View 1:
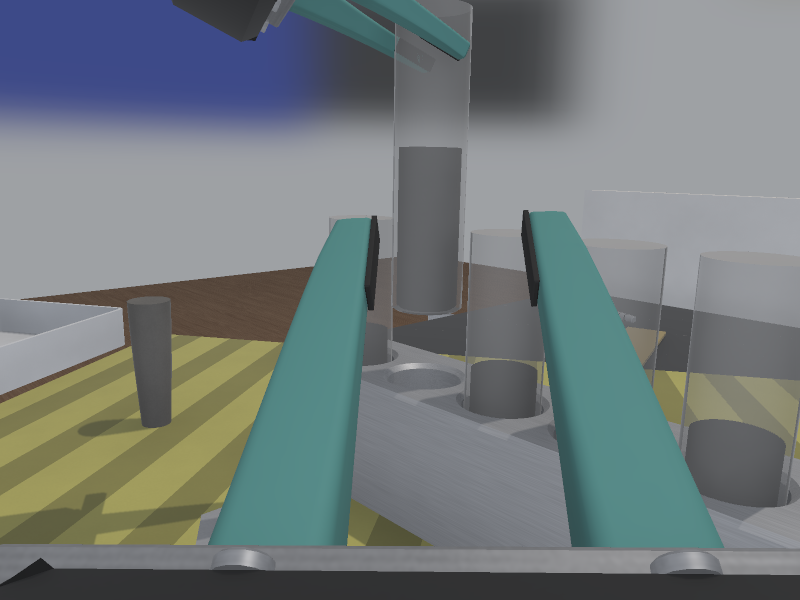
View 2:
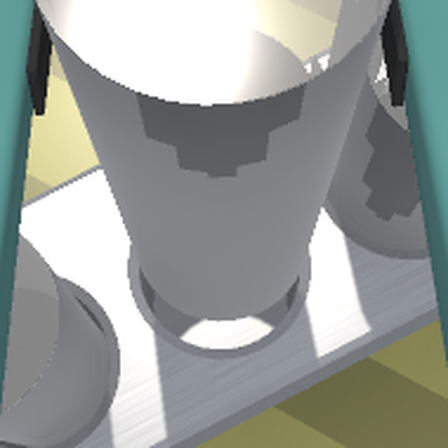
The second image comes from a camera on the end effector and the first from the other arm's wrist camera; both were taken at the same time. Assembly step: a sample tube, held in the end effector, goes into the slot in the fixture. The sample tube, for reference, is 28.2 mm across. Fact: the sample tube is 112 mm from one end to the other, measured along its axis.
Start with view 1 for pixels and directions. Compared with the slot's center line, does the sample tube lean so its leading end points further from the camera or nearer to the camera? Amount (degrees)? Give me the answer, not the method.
0 deg
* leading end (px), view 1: [426, 308]
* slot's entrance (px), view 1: [424, 375]
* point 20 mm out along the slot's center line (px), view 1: [425, 328]
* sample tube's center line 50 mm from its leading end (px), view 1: [429, 181]
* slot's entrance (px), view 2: [218, 265]
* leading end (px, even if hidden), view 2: [220, 234]
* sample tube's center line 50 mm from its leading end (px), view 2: [217, 151]
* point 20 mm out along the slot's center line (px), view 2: [218, 244]
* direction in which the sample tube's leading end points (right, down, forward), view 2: [0.09, 0.32, 0.94]
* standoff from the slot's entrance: 28.3 mm
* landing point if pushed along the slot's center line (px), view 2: [221, 266]
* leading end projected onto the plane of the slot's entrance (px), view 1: [424, 375]
